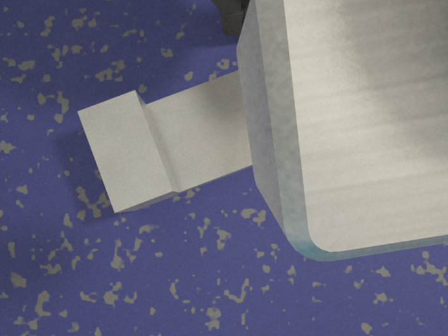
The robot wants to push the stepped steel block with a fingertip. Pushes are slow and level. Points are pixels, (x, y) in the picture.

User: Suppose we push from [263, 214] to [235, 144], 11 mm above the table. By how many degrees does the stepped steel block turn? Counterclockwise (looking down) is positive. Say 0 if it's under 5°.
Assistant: 24
